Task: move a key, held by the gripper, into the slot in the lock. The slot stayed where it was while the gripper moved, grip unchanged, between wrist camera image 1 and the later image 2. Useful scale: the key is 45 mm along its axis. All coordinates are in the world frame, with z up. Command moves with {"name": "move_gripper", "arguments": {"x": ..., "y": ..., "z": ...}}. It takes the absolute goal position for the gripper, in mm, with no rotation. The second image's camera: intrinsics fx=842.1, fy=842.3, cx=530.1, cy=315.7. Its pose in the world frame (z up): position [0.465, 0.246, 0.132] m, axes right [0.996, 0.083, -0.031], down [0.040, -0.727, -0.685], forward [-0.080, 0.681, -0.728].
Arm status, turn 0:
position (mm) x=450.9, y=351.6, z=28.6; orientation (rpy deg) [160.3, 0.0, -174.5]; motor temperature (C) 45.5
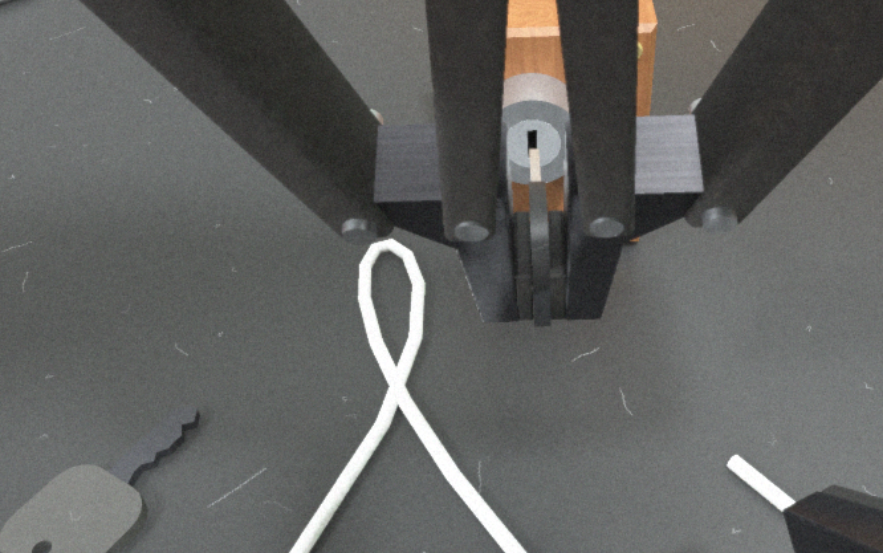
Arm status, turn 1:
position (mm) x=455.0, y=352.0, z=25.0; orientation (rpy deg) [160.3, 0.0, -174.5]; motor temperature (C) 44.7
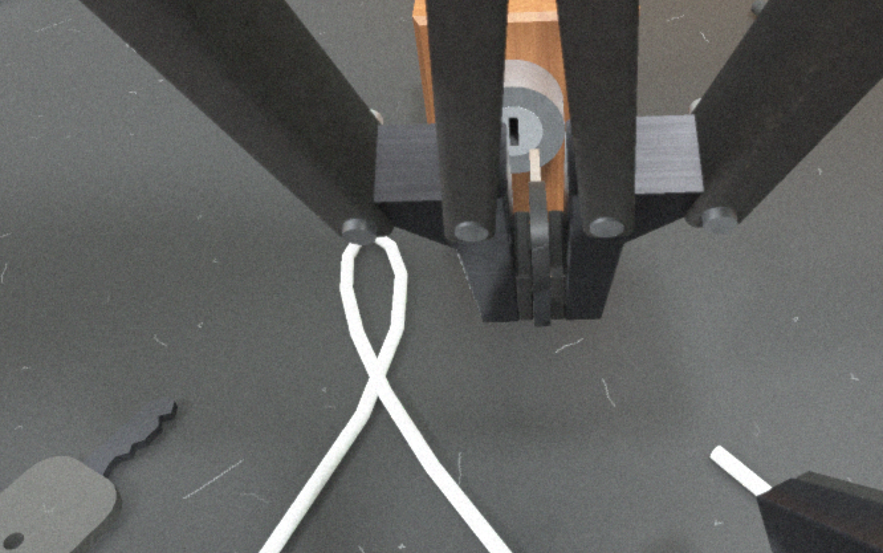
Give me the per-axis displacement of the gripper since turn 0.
x=4.1, y=0.4, z=-3.6
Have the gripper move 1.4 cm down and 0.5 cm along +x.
{"name": "move_gripper", "arguments": {"x": 460.0, "y": 352.0, "z": 11.0}}
